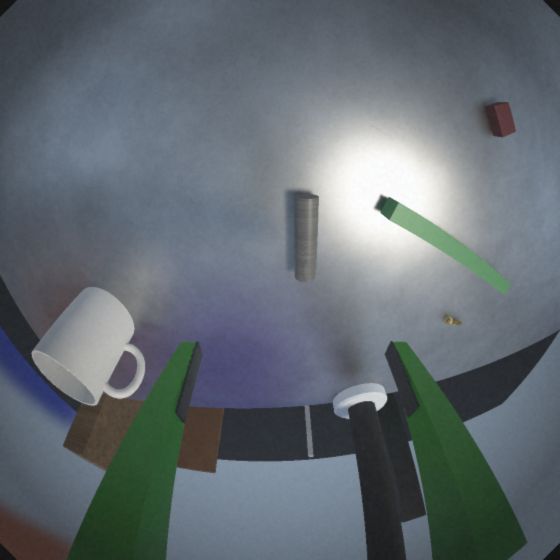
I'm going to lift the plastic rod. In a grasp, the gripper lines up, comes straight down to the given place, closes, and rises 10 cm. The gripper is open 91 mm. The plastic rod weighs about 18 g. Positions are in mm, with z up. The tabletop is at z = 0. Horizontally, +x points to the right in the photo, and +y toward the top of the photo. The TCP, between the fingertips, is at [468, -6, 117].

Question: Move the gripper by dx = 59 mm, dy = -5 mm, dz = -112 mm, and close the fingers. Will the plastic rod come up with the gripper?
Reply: No.
